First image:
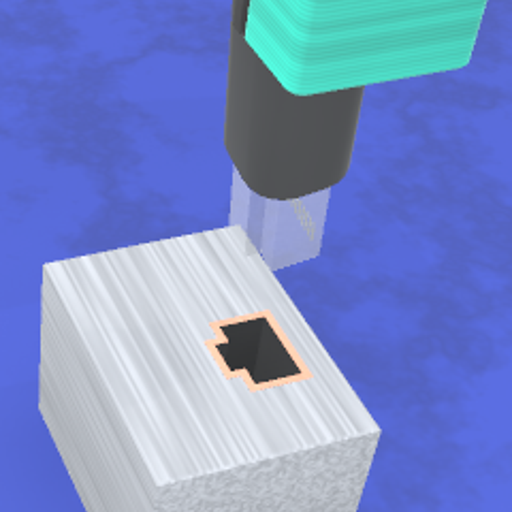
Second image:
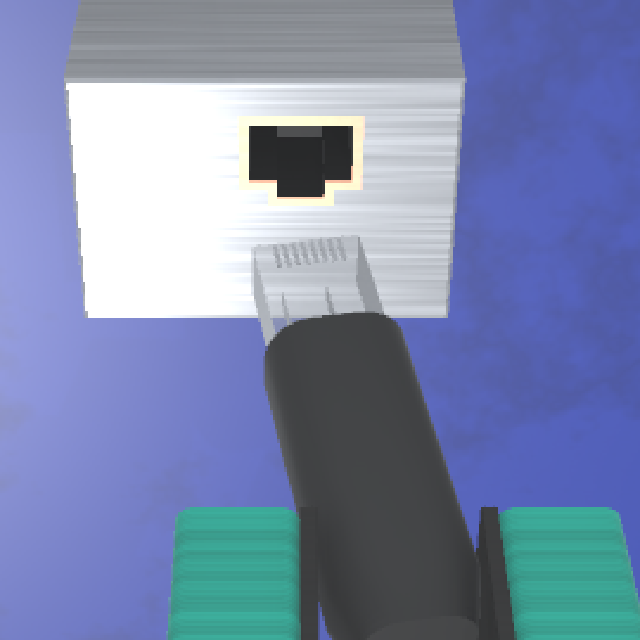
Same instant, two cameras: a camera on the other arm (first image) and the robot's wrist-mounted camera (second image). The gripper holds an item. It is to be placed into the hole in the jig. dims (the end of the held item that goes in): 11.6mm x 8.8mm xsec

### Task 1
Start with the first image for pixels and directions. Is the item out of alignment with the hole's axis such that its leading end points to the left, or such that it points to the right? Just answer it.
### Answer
Right
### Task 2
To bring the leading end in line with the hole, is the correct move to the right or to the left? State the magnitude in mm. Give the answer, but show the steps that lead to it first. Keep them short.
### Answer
Leading end at (275, 230), hole at (260, 349)
Gap along the axis ≈ 21.8 mm
Pushed straight in, it lands at (252, 352)
Its miss has a component of 6.9 px to the left
Scale that way ≈ 7.14 px/mm
Offset = 6.9 / 7.14 = 1.0 mm
Answer: 1.0 mm right
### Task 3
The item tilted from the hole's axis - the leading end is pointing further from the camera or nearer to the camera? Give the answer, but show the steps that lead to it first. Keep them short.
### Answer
Leading end at (275, 230)
20 mm back along its center line: (289, 123)
If it were straight, that would be at (301, 96)
The difference has a component of 23.4 px nearer to the camera
At about 4.79 px/mm, that's 23.4 / 4.79 = 4.9 mm
Its tail end leans asin(4.9 / 20) = 14° that way, so its leading end points further from the camera
Answer: Further
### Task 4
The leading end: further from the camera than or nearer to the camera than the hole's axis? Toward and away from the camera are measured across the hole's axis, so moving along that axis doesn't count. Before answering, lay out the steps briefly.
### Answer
The first image: leading end at (275, 230), hole at (260, 349)
The second image: leading end at (304, 262), hole at (300, 153)
Let g be the gap along the axis, d the offset away from the first image's camera, and s the offset to the right in the first image
s ≈ -1.0 mm
In the first image it looks 15.4 mm out along the axis: 0.73 g + 0.68 d = 15.4
In the second image it looks 11.6 mm out along the axis: 0.48 g - 0.49 d - 0.73 s = 11.6
Solving: g = 21.8 mm, d = -0.8 mm
Answer: Nearer
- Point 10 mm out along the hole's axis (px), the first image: (270, 296)
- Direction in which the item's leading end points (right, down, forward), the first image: [0.06, 0.49, 0.87]
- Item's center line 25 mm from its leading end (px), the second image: (352, 427)
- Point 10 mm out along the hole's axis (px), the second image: (301, 196)
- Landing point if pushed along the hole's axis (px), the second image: (303, 163)
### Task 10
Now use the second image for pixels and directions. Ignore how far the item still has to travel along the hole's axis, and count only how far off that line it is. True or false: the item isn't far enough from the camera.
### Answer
False
